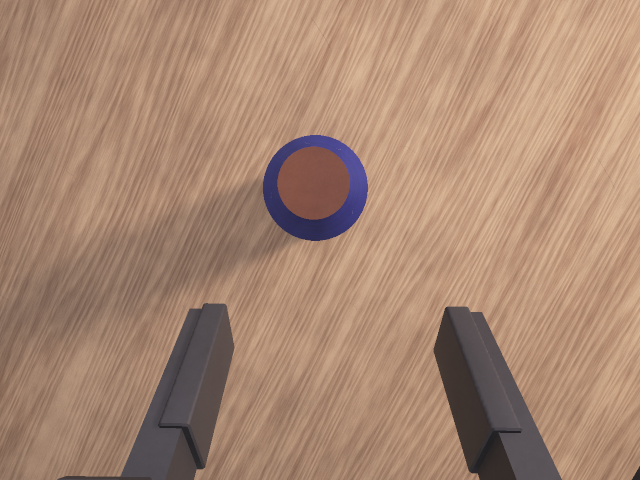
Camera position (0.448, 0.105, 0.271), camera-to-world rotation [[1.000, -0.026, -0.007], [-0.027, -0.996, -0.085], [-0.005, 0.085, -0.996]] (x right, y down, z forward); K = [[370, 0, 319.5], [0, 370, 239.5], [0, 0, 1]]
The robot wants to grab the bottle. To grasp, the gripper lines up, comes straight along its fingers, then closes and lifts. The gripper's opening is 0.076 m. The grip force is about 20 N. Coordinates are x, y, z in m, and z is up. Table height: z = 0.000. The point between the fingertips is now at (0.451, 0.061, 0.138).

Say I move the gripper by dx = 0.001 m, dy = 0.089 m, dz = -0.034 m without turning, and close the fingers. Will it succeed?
No
